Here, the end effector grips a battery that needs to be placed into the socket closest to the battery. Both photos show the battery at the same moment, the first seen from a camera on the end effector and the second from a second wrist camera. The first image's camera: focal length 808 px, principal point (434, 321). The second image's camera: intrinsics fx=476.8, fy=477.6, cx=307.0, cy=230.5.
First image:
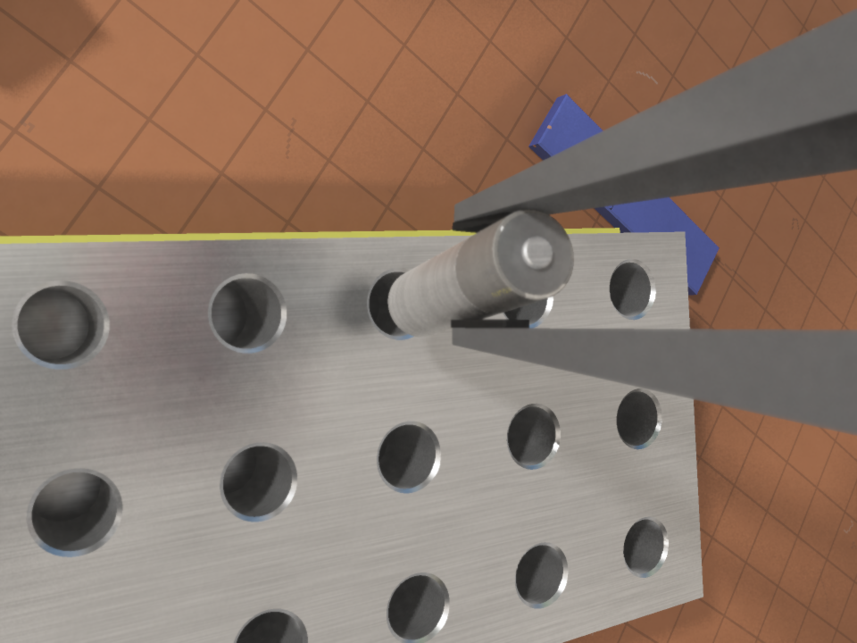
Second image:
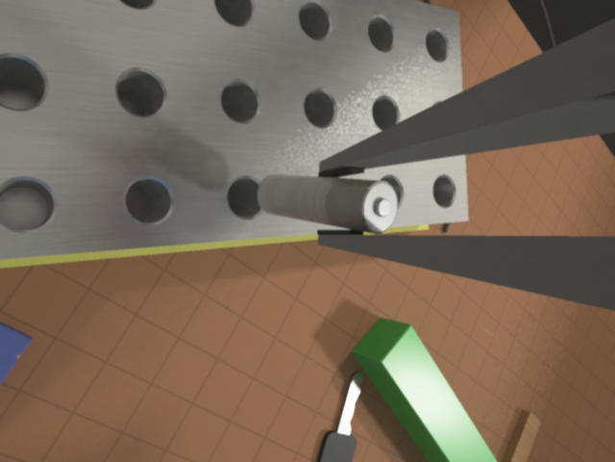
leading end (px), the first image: (419, 303)
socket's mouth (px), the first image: (400, 303)
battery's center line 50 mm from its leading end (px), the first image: (535, 253)
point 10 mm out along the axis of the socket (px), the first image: (420, 302)
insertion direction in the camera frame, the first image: [-0.48, 0.00, 0.87]
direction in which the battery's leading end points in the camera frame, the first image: [-0.37, 0.13, 0.92]
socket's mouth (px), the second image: (246, 197)
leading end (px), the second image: (274, 194)
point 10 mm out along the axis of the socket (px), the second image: (258, 196)
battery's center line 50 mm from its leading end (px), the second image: (381, 207)
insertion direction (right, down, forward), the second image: [-0.53, 0.00, 0.85]
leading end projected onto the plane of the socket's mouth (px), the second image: (254, 197)
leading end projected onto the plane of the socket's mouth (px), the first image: (387, 305)
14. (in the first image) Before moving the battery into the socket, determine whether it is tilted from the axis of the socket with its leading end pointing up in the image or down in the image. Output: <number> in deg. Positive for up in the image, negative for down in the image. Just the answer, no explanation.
-7.9
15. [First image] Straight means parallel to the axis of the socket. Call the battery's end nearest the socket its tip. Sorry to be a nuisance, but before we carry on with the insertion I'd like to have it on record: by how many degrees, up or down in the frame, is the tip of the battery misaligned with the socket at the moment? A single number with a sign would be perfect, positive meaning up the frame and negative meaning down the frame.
-7.9°
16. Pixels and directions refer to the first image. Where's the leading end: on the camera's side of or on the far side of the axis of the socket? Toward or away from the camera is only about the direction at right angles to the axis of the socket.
camera's side
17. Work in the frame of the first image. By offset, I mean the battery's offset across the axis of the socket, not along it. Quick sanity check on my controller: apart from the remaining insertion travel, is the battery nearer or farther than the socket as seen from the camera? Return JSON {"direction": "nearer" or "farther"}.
{"direction": "nearer"}
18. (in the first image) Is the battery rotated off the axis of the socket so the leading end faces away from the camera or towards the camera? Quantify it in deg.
away, 6.3°
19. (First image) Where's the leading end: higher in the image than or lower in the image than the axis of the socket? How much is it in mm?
lower, 0.2 mm
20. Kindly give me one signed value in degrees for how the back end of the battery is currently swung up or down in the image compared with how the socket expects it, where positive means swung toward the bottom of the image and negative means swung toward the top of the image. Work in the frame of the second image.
+8.6°
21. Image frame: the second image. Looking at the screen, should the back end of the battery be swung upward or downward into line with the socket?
upward
